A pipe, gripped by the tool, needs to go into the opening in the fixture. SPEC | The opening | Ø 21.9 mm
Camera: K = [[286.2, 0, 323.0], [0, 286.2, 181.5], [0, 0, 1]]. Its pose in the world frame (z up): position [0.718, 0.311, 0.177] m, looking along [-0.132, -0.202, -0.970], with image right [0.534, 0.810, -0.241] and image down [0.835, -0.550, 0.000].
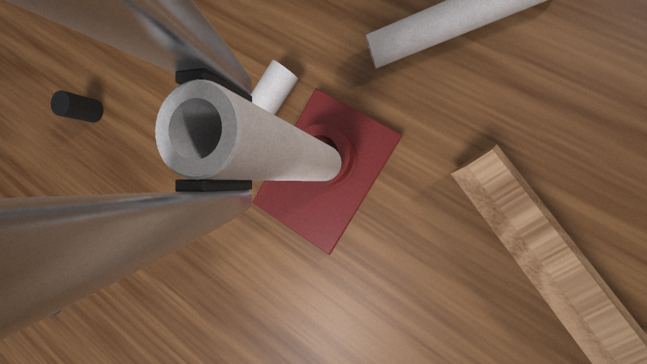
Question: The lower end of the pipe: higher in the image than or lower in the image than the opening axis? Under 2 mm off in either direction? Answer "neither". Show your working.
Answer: Tip at [323, 163], opening at [318, 155]
Gap along the axis ≈ 4.4 mm
Pushed straight in, it lands at [325, 163]
Its miss has a component of 8.6 px toward the bottom of the picture
Scale that way ≈ 1.83 px/mm
Offset = 8.6 / 1.83 = 4.7 mm
Answer: Lower
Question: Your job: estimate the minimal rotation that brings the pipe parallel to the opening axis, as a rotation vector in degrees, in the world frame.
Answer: [0, 0, 0]
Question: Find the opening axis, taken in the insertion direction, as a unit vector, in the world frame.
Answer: [0.00, 0.00, -1.00]
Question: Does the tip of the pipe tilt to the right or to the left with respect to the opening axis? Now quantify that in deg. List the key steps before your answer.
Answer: Tip at [323, 163]
50 mm back along its center line: [290, 154]
If it were straight, that would be at [290, 154]
The difference has a component of 0.2 px to the left
At about 2.61 px/mm, that's 0.2 / 2.61 = 0.1 mm
Its tail end leans asin(0.1 / 50) = 0° that way
Answer: 0 deg
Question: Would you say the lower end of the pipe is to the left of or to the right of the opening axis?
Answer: Right
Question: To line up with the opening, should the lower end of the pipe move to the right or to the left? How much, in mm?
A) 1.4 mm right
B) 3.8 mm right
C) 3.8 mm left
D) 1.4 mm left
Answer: C
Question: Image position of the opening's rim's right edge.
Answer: [338, 154]
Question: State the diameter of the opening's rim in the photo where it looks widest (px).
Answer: 40 px
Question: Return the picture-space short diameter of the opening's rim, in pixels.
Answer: 38 px
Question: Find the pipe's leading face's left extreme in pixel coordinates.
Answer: [306, 163]
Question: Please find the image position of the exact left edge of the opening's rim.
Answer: [299, 155]
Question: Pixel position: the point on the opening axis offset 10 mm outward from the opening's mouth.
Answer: [313, 153]
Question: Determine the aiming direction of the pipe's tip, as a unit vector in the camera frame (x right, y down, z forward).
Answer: [0.24, 0.00, 0.97]
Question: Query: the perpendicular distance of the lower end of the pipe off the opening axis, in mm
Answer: 6.1 mm
